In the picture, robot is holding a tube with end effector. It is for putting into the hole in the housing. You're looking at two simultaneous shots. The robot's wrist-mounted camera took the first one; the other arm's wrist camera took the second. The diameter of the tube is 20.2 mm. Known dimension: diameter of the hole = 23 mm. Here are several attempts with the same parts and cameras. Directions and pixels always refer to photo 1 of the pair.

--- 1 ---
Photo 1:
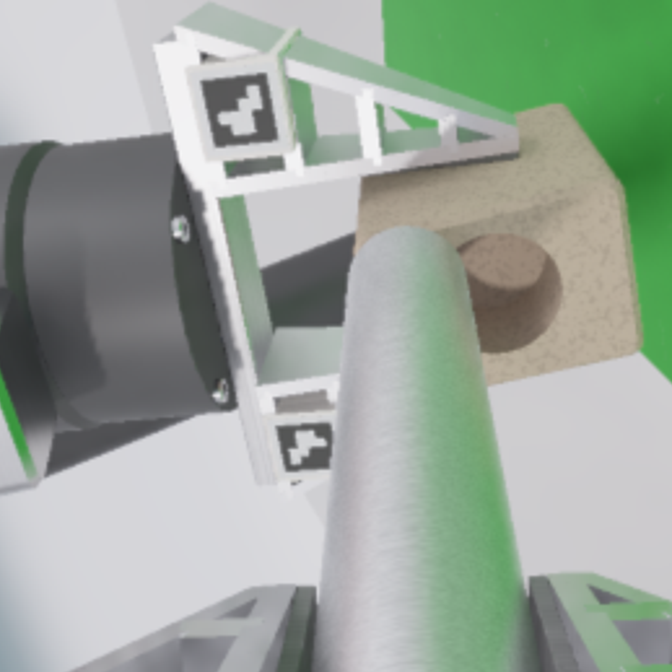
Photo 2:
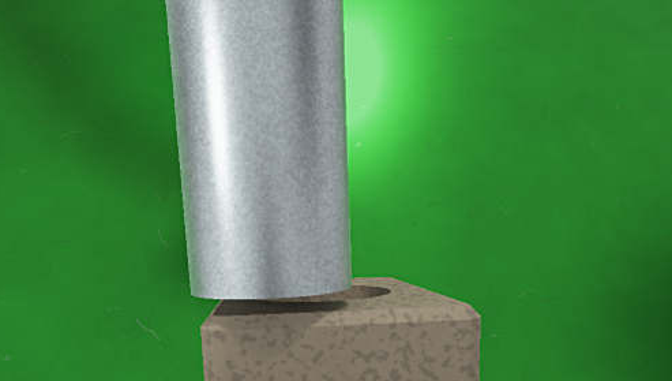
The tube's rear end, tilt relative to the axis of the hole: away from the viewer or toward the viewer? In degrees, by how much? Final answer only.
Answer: 1° toward

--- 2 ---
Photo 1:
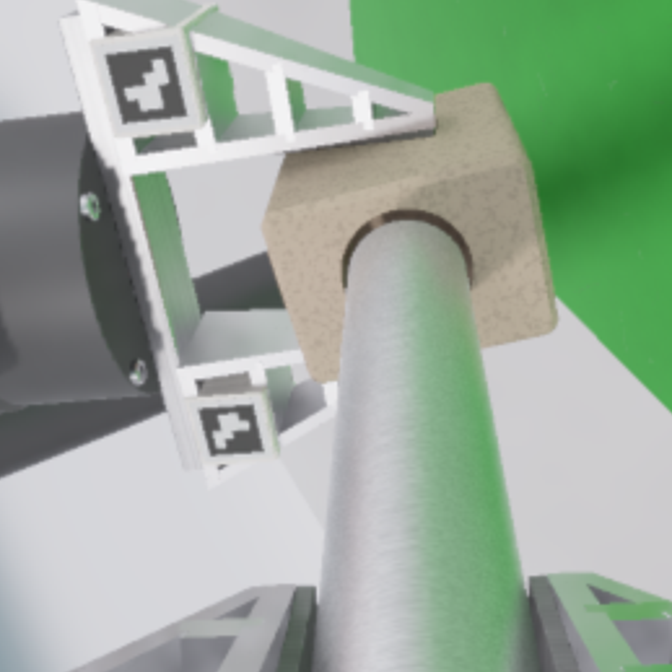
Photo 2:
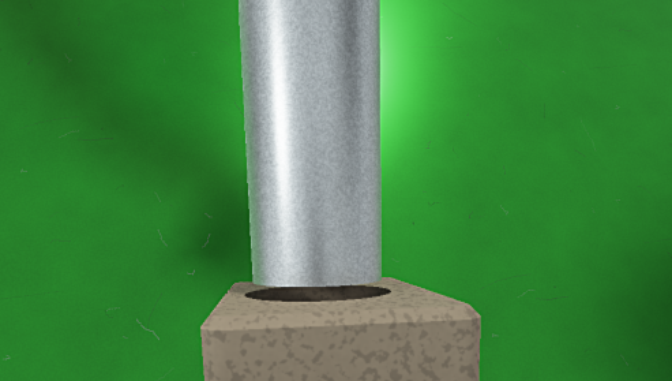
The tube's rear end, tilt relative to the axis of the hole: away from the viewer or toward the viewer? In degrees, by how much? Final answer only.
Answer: 0°

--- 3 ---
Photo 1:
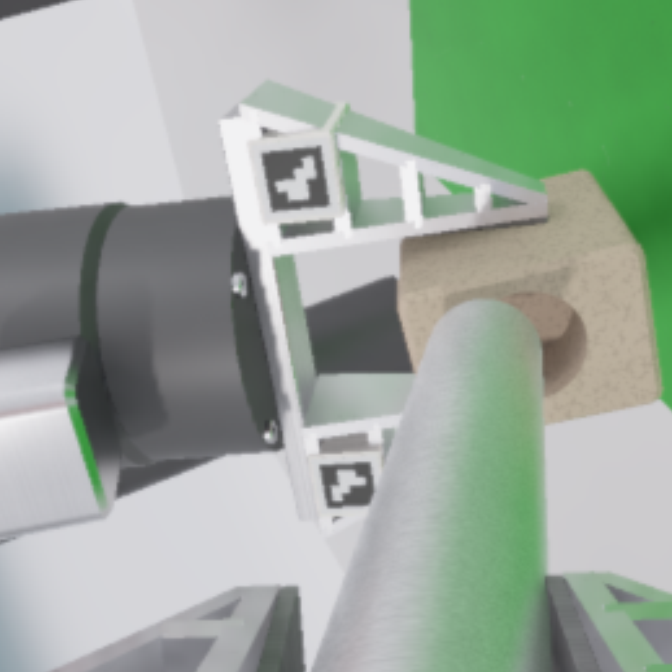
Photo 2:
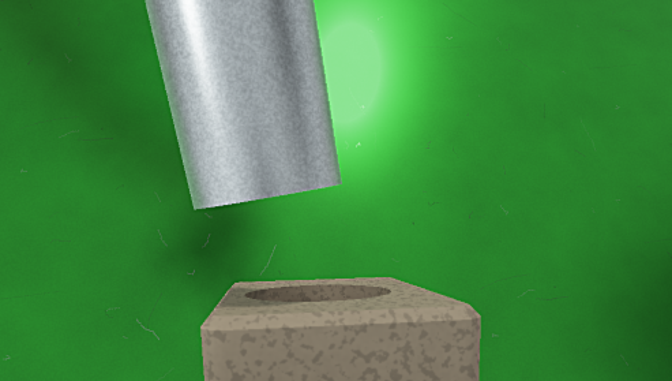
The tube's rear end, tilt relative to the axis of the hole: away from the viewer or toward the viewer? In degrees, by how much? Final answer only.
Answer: 9° toward

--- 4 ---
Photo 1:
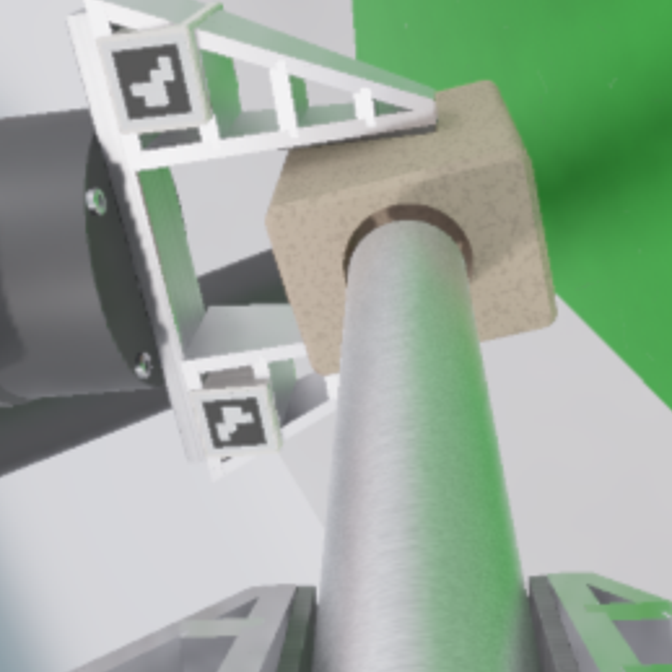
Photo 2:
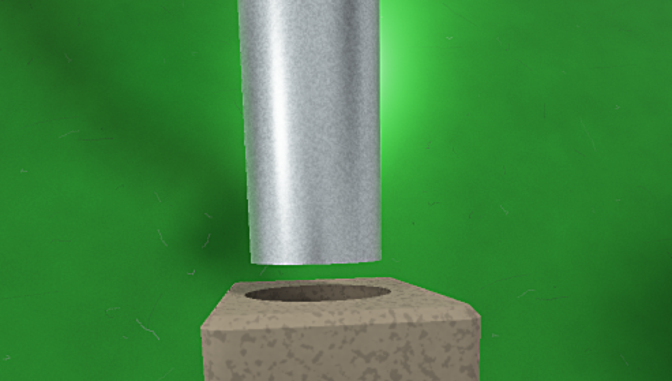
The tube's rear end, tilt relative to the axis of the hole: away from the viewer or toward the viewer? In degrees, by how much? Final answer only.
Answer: 0°

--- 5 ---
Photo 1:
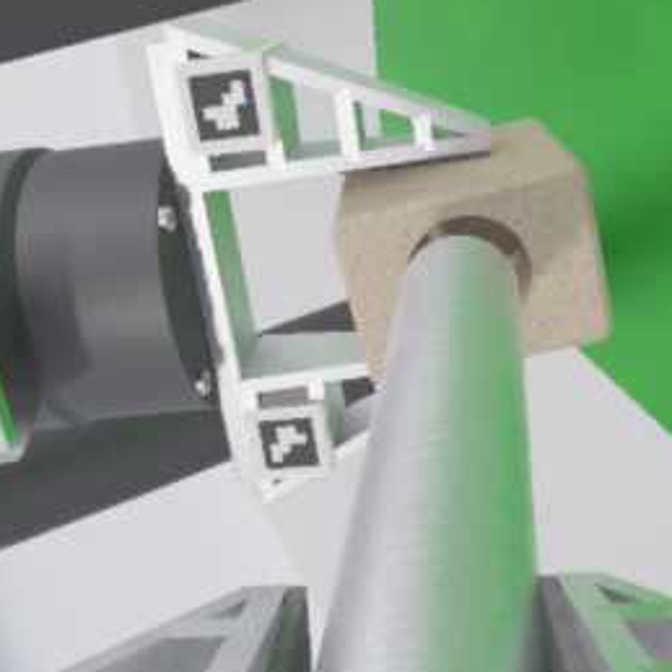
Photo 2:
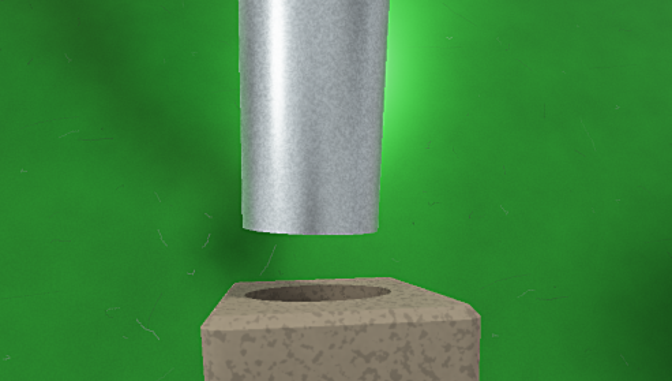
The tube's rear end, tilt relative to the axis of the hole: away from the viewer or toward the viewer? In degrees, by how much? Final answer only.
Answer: 2° away
